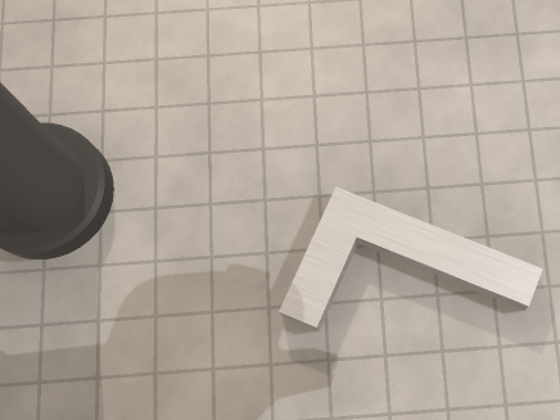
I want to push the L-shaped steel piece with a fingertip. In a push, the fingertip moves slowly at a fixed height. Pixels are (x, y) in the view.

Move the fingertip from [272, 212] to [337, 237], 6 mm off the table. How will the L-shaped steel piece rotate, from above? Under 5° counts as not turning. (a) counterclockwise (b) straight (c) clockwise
b
